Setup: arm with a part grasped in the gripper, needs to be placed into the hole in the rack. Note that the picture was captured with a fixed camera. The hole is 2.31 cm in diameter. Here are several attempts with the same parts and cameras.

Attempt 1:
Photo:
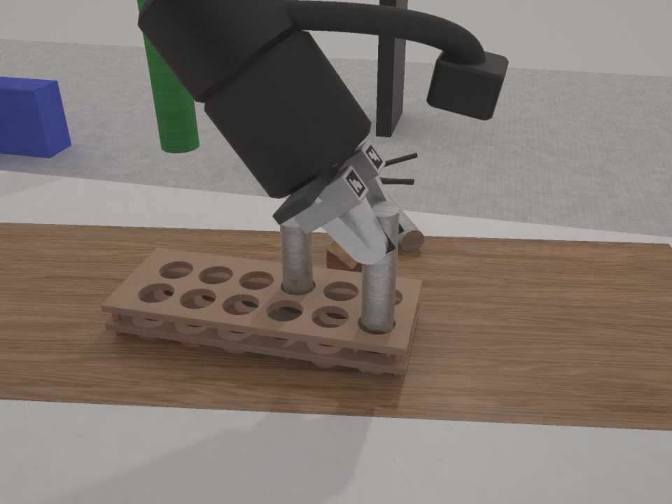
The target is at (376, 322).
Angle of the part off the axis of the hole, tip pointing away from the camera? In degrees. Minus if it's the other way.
0
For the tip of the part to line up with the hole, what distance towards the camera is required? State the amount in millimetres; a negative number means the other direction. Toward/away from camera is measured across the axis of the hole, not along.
-0.7
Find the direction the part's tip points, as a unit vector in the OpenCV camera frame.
[0.00, 0.87, 0.50]

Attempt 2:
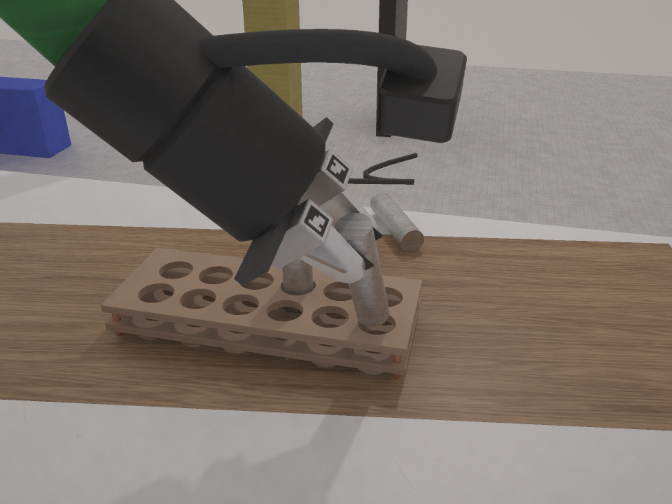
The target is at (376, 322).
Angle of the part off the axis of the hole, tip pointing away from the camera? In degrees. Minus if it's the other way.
17
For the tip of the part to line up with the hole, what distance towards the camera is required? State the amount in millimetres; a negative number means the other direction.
-1.7
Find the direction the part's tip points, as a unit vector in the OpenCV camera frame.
[0.17, 0.67, 0.72]

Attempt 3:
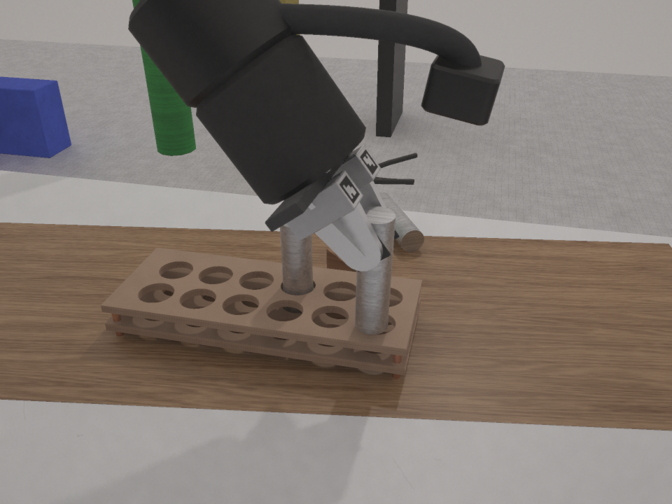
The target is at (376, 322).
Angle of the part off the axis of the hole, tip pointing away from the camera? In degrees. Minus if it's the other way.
2
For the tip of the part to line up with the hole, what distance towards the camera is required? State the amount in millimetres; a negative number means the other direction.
-4.7
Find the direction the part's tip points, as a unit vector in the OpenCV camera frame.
[-0.02, 0.85, 0.53]

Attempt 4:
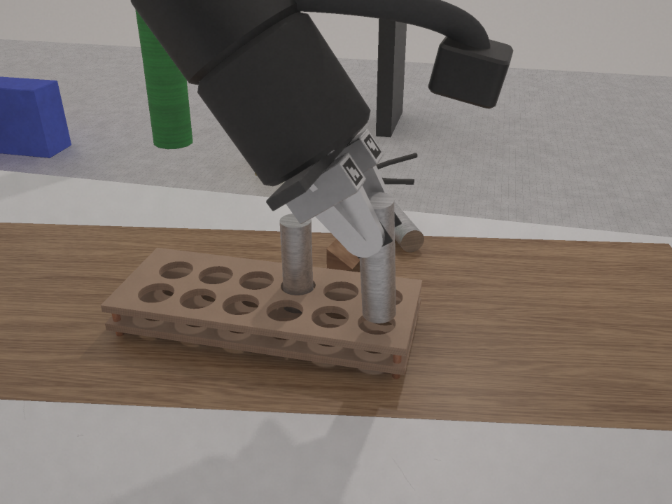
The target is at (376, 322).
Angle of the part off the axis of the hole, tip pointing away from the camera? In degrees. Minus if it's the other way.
2
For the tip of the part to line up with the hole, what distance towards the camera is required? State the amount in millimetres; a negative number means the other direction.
-6.5
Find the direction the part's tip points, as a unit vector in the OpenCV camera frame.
[0.05, 0.85, 0.53]

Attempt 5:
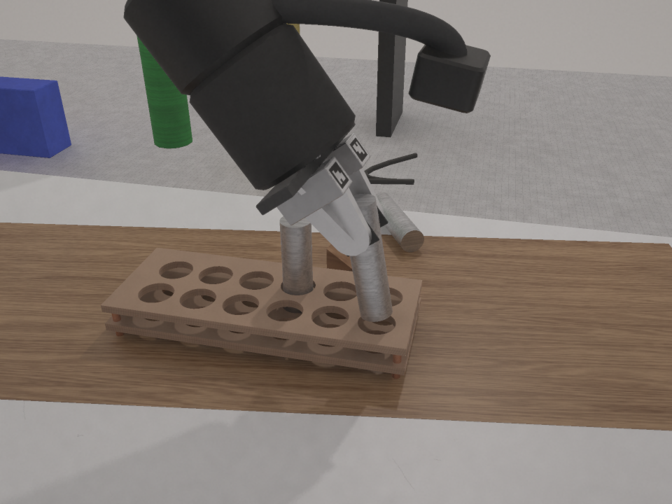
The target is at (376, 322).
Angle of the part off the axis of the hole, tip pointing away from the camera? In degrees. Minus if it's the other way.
-2
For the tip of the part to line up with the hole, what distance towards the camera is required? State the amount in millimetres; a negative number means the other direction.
3.5
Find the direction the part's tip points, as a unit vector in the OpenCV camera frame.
[0.16, 0.87, 0.46]

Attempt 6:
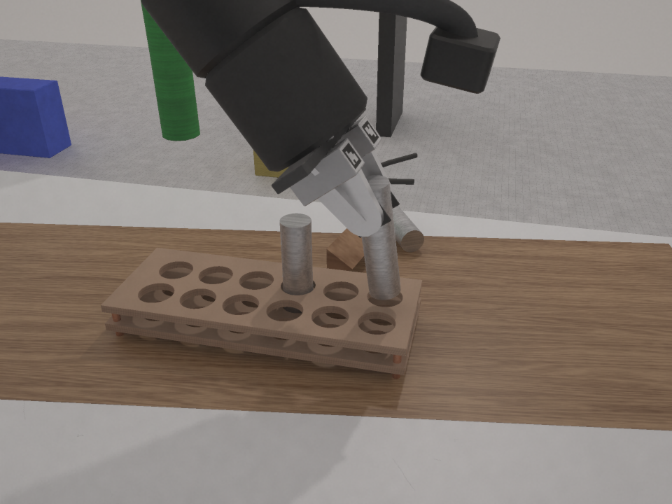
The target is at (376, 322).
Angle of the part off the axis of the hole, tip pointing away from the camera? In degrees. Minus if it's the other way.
2
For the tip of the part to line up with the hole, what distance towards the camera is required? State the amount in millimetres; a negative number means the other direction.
18.4
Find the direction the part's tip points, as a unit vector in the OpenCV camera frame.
[0.13, 0.85, 0.52]

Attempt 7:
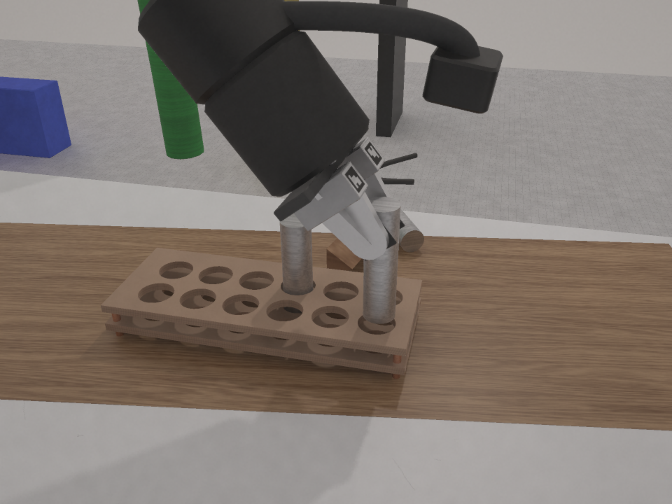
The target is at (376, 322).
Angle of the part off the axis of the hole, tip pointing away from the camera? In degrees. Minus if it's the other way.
0
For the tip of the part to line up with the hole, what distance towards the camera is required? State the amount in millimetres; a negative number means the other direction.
4.7
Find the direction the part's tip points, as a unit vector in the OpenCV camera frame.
[0.00, 0.87, 0.50]

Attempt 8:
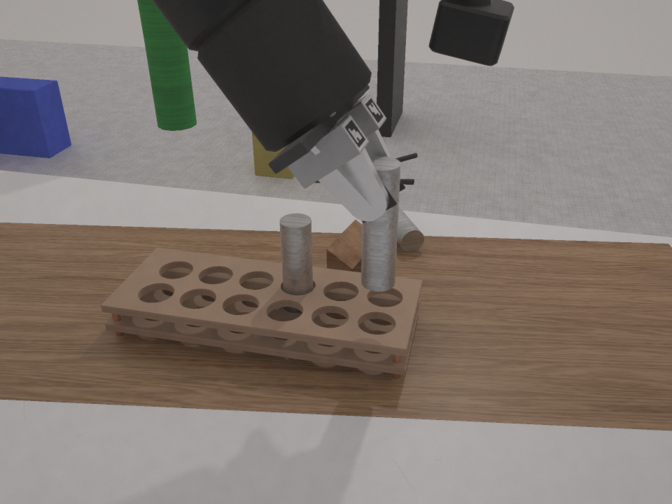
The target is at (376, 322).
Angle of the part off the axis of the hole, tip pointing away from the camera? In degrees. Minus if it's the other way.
0
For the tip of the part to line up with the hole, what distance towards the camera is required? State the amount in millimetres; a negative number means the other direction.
0.0
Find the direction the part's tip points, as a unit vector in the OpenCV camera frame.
[0.00, 0.87, 0.50]
